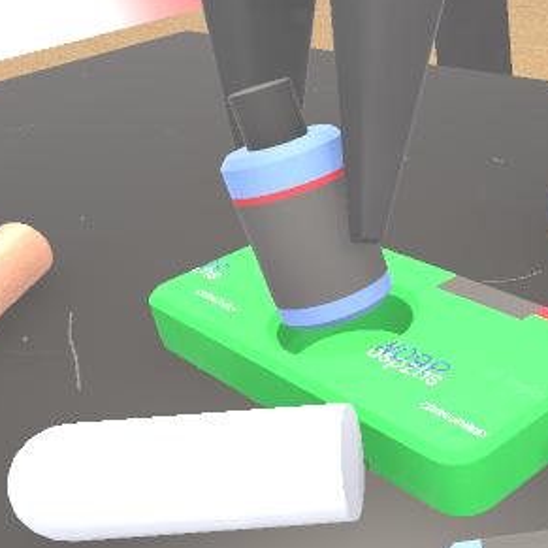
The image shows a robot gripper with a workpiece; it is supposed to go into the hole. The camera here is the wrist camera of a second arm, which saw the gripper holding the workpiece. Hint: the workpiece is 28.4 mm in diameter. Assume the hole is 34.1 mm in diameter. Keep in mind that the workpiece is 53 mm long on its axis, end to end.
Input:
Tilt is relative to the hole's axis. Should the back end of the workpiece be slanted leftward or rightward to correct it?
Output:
It should be slanted rightward.

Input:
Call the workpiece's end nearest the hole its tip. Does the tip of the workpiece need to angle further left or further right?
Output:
Further left

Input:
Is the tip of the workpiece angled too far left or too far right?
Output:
Too far right

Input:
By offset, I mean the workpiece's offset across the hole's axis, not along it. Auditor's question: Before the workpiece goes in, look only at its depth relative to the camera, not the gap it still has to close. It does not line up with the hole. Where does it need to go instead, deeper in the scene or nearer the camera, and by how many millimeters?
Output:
Deeper in the scene, 2.1 mm

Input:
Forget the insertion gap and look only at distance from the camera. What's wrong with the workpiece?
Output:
Too close to the camera.

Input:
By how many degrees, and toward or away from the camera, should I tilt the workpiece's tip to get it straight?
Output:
10 degrees, away from the camera.

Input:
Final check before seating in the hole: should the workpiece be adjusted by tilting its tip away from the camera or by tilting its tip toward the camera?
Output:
It should be adjusted by tilting its tip 10° away from the camera.
